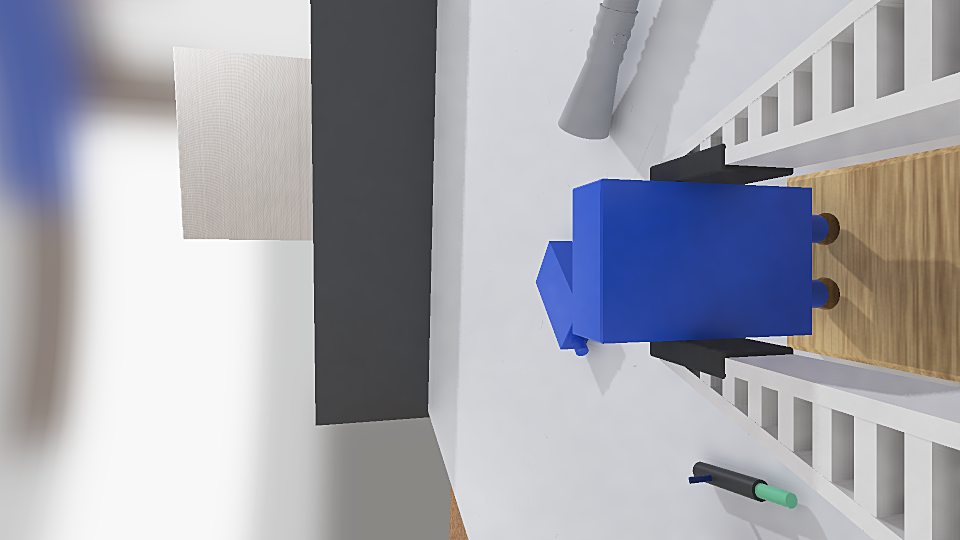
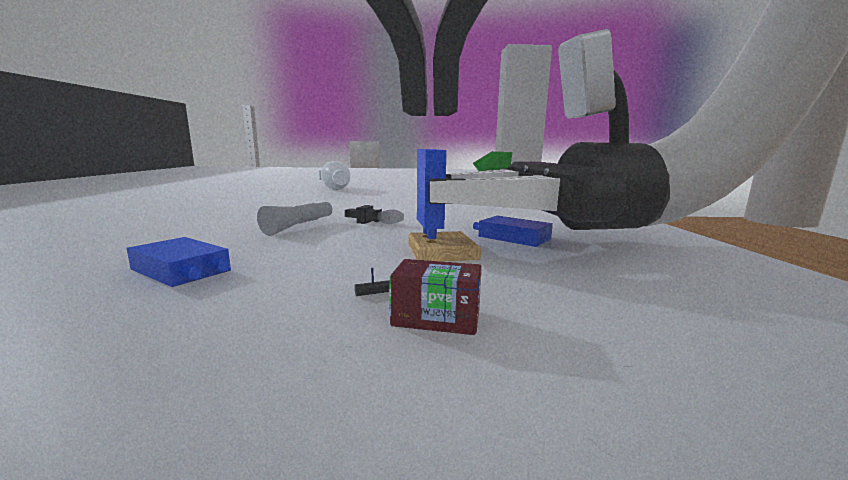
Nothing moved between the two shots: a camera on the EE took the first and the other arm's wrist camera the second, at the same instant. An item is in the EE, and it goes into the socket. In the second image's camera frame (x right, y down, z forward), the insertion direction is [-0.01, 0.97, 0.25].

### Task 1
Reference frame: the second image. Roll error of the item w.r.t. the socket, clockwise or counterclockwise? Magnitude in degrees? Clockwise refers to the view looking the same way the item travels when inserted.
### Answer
0°

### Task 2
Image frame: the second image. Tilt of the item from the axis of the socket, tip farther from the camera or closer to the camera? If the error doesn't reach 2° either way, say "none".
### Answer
none

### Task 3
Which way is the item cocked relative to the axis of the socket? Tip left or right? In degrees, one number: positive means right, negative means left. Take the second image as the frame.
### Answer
0

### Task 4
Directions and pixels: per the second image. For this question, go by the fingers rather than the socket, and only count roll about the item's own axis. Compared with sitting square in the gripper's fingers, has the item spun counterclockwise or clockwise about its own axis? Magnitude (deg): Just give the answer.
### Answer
0°
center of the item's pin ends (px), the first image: [817, 261]
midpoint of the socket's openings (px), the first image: [824, 261]
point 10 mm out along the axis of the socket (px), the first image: [792, 261]
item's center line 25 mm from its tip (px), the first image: [734, 261]
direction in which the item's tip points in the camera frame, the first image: [0.97, 0.00, 0.23]
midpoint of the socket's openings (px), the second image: [429, 238]
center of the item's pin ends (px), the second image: [429, 236]
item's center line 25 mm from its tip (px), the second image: [430, 203]
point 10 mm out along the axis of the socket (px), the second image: [429, 226]
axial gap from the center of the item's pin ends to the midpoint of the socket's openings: 2.2 mm
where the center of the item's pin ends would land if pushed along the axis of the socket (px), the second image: [429, 238]
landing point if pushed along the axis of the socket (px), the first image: [824, 261]
